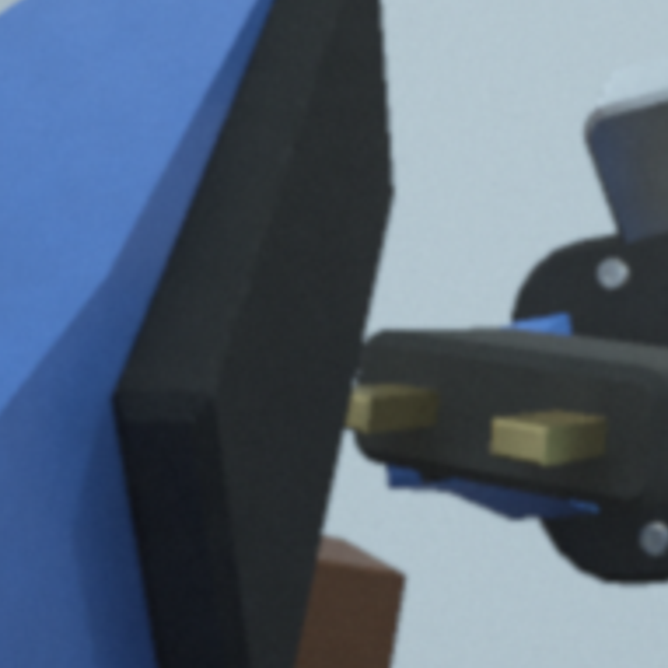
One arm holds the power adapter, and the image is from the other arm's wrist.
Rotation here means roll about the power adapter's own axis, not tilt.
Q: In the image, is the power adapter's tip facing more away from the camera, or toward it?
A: Toward
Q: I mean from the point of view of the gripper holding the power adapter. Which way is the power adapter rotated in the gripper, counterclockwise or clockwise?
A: Counterclockwise
